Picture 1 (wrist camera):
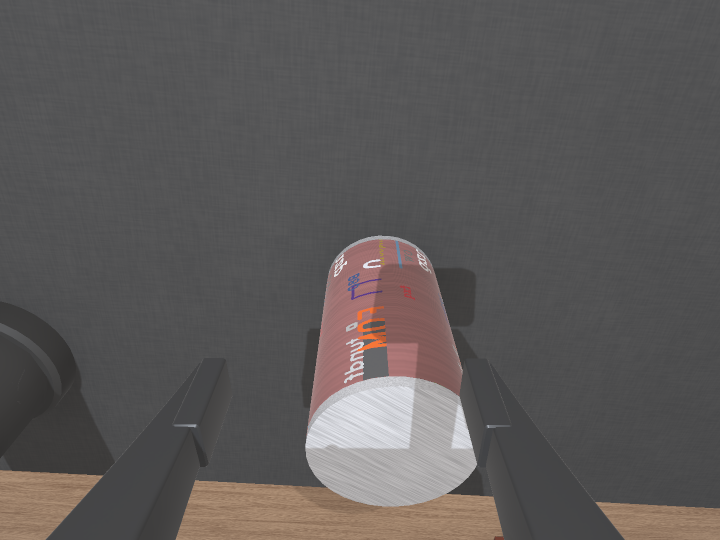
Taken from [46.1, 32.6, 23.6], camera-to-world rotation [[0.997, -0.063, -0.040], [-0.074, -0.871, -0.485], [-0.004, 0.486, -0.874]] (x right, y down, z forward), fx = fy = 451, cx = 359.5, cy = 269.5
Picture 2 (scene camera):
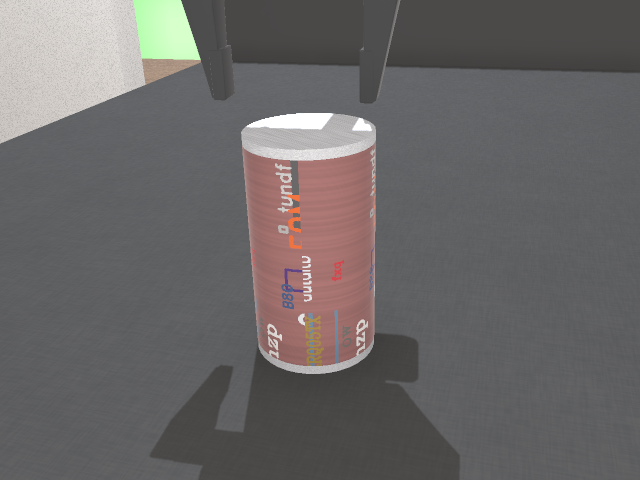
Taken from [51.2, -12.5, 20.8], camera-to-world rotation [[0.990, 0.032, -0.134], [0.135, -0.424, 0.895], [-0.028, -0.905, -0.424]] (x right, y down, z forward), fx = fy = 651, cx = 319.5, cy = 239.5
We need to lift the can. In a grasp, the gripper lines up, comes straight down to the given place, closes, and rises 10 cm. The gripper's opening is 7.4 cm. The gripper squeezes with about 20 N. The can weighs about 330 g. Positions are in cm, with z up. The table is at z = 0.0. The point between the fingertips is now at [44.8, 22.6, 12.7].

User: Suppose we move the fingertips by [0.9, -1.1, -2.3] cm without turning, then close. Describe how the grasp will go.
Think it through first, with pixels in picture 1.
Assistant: Open fingertips: [276, 356] and [473, 356]
Their height above the table: 10.5 cm
Way in: clear.
The fingers overlap it by 1.7 cm from their tips.
They meet a corner or a slope.
That's too steep for friction to hold.
Answer: It slips out as the fingers close.
